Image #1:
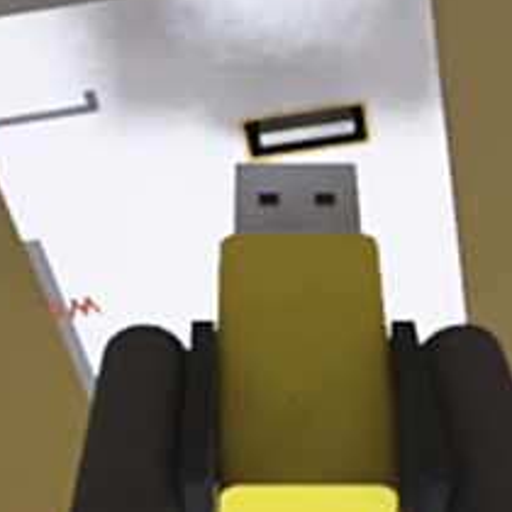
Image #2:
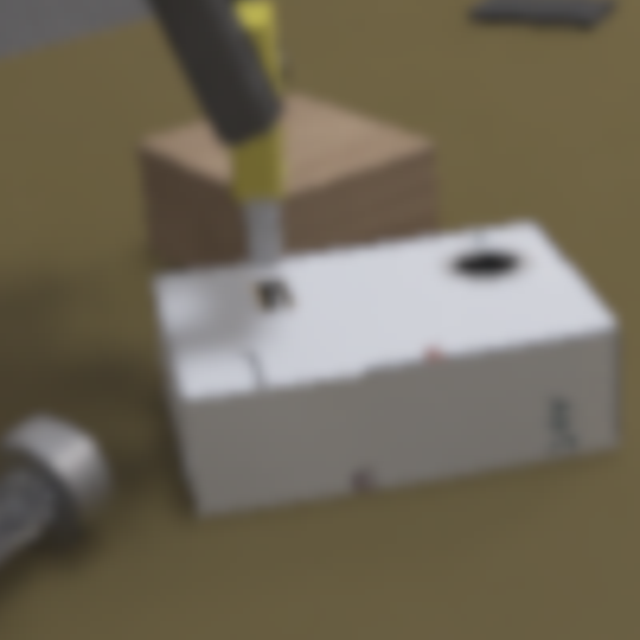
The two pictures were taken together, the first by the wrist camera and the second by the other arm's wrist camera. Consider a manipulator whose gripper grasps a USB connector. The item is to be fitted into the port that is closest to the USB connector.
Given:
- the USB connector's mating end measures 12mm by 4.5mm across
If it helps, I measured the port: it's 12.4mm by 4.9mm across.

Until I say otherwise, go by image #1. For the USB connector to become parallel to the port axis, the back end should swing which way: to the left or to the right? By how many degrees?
0°

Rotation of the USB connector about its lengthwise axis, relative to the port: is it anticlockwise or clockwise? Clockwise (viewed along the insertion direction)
clockwise

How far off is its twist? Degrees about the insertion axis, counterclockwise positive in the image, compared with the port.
-11

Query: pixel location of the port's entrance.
(305, 131)

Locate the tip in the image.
(294, 178)

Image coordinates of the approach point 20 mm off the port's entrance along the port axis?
(312, 265)

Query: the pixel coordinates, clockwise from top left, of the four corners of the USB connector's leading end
(233, 160), (357, 160), (354, 196), (233, 196)

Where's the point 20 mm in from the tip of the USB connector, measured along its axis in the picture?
(300, 324)

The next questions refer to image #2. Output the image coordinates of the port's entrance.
(273, 295)

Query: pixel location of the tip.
(266, 254)

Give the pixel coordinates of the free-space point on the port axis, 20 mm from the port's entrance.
(263, 183)

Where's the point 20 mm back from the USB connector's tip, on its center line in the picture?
(256, 140)

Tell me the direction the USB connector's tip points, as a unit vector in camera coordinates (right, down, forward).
[0.06, 0.97, 0.23]

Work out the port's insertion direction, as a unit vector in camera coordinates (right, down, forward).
[0.06, 0.97, 0.23]

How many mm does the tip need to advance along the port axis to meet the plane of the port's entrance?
8 mm

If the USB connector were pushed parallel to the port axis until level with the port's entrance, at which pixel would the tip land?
(270, 298)

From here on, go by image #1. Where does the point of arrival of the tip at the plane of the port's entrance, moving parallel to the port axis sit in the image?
(292, 127)
